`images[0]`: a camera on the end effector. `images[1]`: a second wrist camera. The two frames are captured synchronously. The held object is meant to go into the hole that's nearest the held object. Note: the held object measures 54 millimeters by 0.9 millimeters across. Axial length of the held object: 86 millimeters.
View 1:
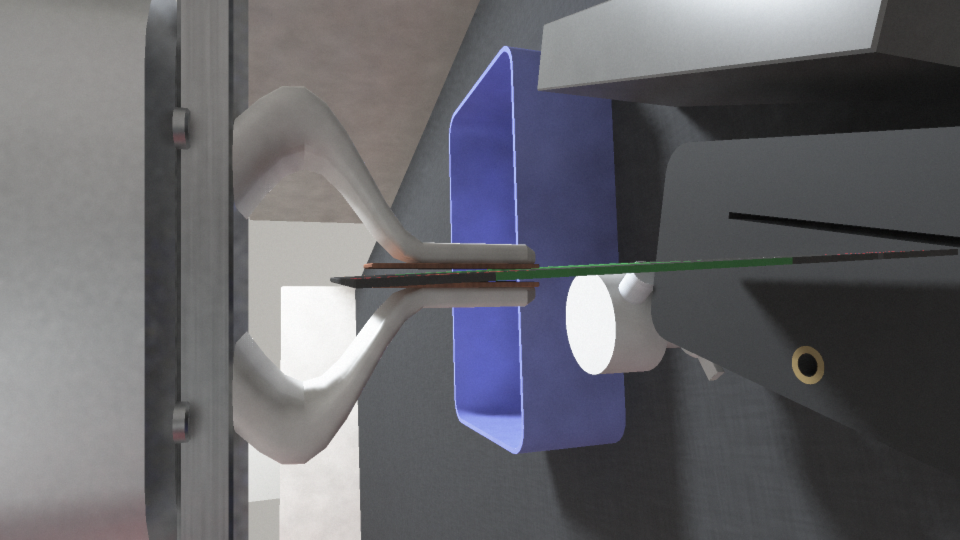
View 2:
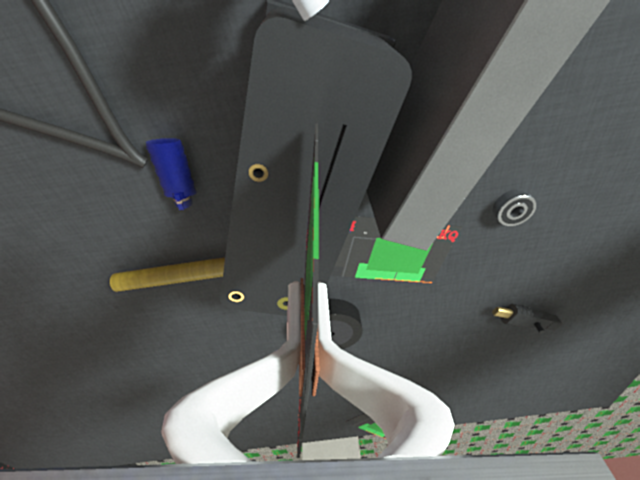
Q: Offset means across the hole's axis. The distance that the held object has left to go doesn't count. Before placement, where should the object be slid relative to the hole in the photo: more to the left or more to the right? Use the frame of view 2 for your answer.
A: It should be slid more to the right.
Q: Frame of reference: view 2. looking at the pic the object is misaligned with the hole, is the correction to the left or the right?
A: to the right
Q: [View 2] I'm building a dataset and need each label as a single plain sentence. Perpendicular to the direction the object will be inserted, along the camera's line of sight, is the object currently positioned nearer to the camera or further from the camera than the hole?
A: It is positioned nearer to the camera.
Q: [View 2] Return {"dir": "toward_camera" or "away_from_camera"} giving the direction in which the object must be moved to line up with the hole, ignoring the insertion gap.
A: {"dir": "away_from_camera"}
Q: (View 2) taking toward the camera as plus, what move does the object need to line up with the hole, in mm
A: -2.3 mm
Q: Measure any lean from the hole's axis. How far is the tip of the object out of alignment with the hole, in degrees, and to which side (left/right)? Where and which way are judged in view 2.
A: 3 degrees, right
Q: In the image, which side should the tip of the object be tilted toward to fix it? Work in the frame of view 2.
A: Left
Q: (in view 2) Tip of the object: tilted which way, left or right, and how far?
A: 3° to the right
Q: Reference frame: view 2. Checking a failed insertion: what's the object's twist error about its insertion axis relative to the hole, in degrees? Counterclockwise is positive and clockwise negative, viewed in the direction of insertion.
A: 10°
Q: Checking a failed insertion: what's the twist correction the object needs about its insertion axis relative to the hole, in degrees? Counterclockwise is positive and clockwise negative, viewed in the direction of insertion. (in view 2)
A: -10°
